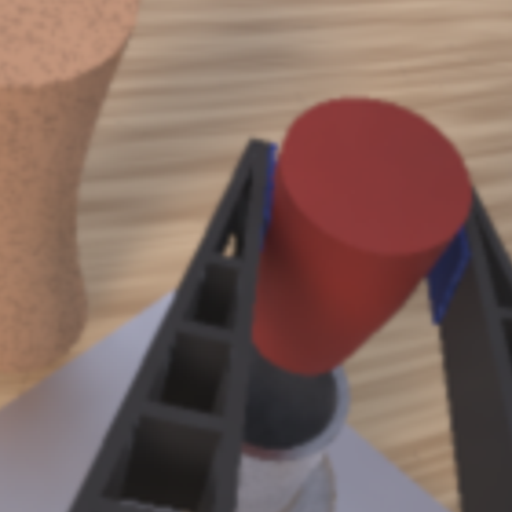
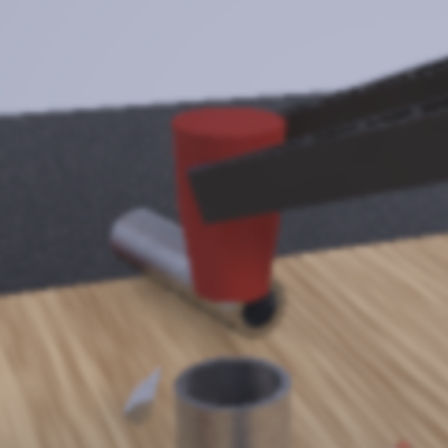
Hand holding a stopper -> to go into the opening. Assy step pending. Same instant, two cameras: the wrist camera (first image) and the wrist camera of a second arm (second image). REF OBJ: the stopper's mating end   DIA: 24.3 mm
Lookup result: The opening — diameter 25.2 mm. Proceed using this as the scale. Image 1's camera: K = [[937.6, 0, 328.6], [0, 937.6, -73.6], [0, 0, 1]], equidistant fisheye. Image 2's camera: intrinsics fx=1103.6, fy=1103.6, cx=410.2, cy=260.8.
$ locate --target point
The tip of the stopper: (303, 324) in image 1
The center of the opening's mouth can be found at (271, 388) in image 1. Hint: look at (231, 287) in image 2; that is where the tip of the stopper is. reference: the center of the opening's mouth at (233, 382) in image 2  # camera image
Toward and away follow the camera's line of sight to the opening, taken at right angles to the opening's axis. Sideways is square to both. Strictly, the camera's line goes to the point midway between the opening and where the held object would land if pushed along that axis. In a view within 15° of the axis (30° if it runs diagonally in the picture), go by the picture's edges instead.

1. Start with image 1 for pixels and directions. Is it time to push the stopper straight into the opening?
Yes. It's lined up and straight, so slide it straight in.

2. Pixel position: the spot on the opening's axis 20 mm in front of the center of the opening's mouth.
(295, 340)

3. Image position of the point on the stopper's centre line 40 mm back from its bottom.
(373, 179)

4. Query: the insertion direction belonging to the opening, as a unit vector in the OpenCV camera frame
[-0.25, 0.78, 0.58]

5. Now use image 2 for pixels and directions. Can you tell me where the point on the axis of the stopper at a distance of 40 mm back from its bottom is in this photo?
(229, 129)

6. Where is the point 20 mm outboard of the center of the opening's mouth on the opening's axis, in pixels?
(231, 310)

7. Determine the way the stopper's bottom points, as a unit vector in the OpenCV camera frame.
[-0.04, 0.93, 0.37]

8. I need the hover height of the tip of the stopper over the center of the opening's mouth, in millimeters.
26.1 mm

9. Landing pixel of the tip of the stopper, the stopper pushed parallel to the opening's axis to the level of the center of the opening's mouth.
(233, 382)

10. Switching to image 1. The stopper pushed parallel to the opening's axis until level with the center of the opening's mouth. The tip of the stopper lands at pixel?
(271, 388)
